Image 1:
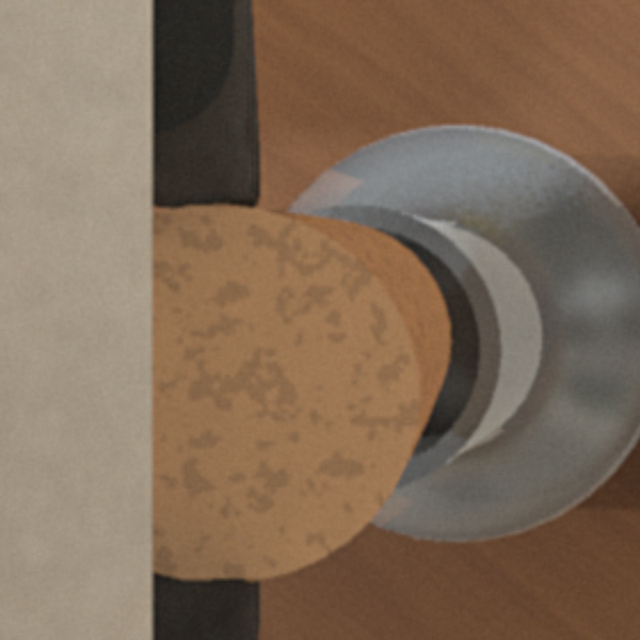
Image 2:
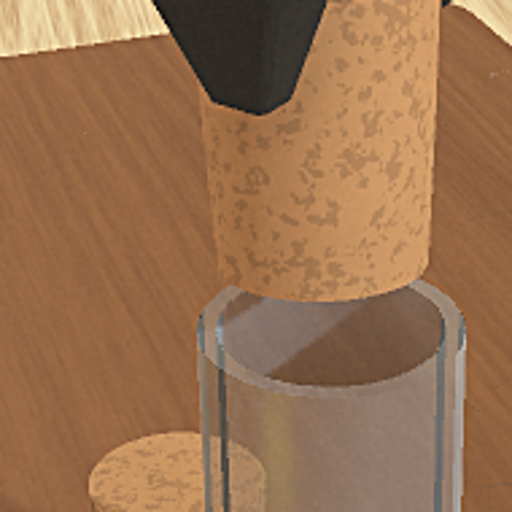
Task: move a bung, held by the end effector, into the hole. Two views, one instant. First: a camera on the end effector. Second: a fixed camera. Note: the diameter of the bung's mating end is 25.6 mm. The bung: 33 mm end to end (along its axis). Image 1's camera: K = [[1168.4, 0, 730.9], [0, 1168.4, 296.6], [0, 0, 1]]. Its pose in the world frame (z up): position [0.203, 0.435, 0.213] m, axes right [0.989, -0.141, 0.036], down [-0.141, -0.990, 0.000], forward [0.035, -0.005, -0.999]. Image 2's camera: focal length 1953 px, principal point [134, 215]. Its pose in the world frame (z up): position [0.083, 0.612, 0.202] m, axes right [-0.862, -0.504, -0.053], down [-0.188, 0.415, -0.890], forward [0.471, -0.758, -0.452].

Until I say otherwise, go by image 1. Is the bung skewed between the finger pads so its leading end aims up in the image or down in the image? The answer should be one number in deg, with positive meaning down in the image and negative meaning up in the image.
-5
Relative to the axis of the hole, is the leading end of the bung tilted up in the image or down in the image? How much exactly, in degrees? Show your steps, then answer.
Leading end at [328, 339]
30 mm back along its center line: [237, 389]
If it were straight, that would be at [202, 353]
The difference has a component of 39.7 px down in the image
At about 13.61 px/mm, that's 39.7 / 13.61 = 2.9 mm
Its rear end leans asin(2.9 / 30) = 6° that way, so its leading end points up in the image
So: 6° up
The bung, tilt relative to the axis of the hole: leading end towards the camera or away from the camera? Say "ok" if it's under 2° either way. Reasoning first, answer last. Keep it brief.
If it were straight, the bung would be seen about 17° from end-on
It's seen about 14° from end-on
Its rear end leans 17 - 14 = 3° towards the camera, so its leading end points away from the camera
So: away
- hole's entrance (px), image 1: [355, 349]
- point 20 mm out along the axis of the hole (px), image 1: [292, 359]
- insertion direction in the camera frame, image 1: [-0.04, 0.00, 1.00]
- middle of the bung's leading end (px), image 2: [322, 261]
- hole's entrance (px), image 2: [330, 326]
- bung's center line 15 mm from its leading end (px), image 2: [318, 134]
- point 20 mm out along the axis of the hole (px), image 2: [328, 170]
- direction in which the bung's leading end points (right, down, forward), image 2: [0.06, 0.94, 0.34]
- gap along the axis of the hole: 9.3 mm
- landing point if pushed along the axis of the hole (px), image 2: [323, 331]
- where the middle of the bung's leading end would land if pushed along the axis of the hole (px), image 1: [355, 336]
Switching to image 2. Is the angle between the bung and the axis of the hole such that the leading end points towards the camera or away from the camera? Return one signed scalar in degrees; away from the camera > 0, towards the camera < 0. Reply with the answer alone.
-7
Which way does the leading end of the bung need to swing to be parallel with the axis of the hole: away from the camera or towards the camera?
away
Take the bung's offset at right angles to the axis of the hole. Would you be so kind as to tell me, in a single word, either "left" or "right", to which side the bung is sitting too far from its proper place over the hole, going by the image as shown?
left
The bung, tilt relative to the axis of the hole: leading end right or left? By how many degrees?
1° right
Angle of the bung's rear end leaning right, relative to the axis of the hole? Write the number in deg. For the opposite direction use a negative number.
-1
